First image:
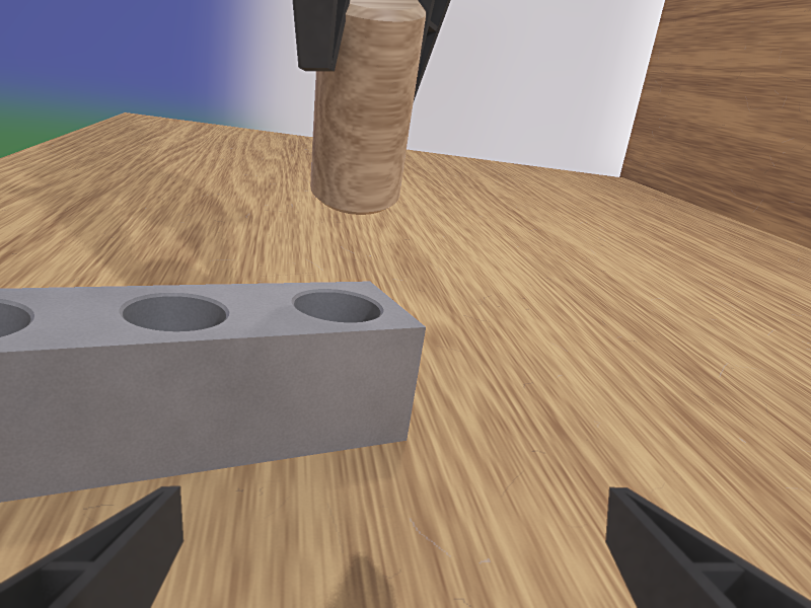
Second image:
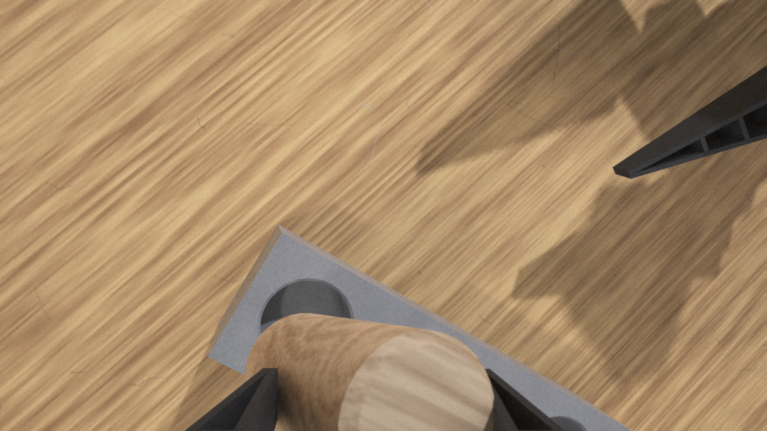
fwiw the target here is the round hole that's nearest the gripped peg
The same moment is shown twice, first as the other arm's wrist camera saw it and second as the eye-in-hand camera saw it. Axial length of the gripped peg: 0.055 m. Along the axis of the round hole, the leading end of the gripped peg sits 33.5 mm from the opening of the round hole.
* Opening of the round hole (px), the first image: (337, 304)
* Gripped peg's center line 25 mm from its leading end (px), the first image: (362, 114)
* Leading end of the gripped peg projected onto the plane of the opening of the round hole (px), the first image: (342, 300)
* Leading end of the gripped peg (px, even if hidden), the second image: (300, 370)
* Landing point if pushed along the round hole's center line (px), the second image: (292, 332)
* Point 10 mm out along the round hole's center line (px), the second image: (309, 335)
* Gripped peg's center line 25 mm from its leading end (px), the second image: (343, 389)
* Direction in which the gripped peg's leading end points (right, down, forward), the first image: [-0.13, 0.78, 0.61]
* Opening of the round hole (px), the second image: (306, 326)
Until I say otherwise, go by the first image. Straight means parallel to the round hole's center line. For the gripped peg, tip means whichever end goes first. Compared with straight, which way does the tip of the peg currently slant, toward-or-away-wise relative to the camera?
Away from the camera
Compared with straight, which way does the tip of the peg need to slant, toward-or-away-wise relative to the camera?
Toward the camera
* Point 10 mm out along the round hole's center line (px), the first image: (341, 274)
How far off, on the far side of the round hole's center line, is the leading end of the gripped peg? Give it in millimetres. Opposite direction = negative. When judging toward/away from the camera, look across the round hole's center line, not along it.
4
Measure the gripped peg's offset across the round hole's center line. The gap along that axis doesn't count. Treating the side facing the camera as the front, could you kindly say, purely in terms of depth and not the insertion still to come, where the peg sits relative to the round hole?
Behind it
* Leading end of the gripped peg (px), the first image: (354, 195)
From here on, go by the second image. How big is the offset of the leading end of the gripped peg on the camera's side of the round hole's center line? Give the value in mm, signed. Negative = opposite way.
-1
